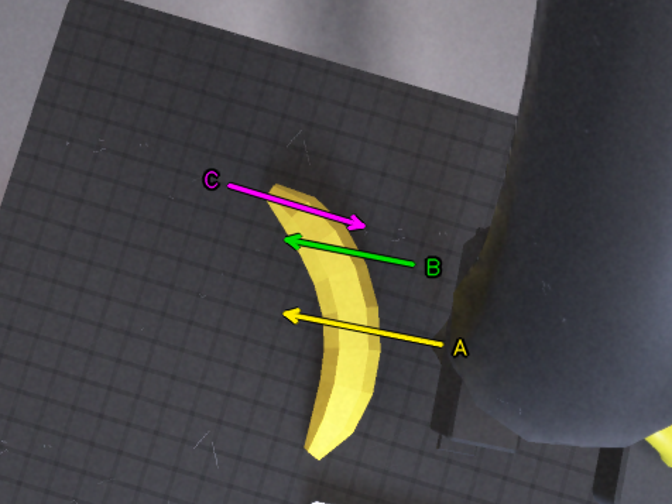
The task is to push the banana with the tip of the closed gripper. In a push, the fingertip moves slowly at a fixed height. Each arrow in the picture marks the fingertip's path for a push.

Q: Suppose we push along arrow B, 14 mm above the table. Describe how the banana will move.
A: It slides, and turns counterclockwise by about 25° (seen from above).
